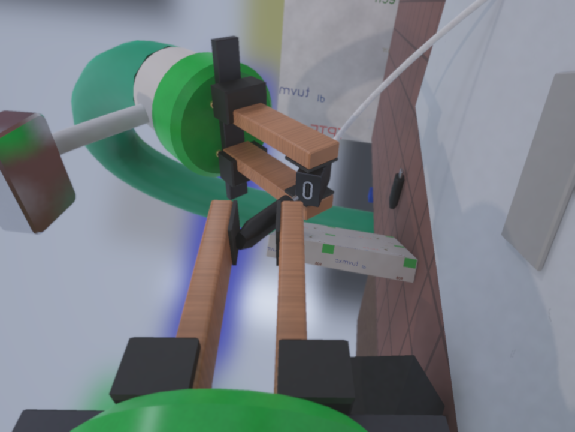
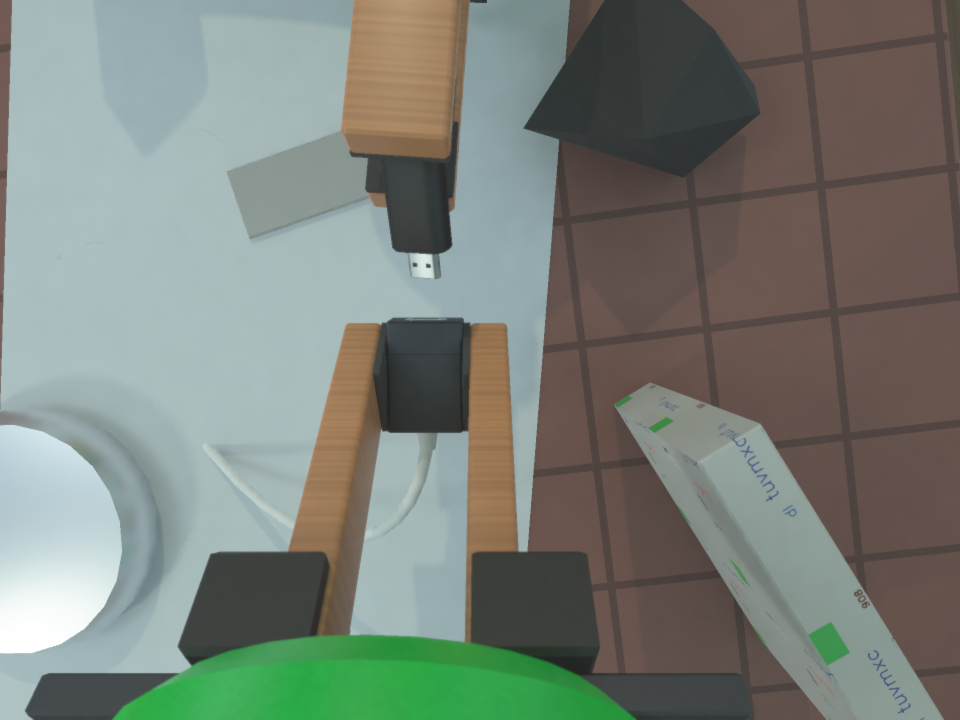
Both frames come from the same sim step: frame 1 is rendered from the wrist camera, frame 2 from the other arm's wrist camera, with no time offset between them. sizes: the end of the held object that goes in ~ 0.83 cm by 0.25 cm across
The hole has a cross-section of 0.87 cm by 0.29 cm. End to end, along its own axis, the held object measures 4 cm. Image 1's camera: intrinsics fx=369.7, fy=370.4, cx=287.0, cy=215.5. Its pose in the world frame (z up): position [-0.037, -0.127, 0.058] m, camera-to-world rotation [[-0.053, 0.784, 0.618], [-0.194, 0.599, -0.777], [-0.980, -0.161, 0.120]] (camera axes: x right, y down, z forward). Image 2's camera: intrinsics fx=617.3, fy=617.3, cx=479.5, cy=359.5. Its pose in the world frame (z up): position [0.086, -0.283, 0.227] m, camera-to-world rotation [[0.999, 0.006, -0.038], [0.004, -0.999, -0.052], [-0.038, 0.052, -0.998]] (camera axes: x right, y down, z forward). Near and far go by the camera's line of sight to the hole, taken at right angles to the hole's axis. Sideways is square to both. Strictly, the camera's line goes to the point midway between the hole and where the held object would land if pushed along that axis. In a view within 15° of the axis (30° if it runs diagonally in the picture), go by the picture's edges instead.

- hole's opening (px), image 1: [307, 190]
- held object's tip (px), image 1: [294, 201]
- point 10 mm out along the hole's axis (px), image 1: [302, 201]
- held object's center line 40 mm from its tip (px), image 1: [239, 241]
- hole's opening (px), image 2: [426, 319]
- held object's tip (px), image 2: [425, 276]
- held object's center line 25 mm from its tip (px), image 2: [413, 170]
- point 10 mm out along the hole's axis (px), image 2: [425, 279]
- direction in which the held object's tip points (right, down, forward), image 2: [0.07, 0.89, 0.45]
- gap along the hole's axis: 1.07 cm
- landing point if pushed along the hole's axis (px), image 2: [426, 320]
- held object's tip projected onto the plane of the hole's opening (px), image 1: [300, 189]
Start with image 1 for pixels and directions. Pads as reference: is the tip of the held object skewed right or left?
right
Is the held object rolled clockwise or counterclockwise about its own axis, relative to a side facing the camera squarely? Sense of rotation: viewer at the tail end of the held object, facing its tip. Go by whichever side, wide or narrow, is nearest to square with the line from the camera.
counterclockwise
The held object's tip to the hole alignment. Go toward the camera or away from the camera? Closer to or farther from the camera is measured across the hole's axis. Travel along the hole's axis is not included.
toward
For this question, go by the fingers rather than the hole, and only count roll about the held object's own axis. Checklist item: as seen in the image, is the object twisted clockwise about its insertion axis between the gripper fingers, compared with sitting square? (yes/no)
Yes
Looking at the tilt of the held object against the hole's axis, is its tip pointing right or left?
right
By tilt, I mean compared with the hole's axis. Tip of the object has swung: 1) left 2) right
2
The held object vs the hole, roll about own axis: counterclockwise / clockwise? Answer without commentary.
clockwise
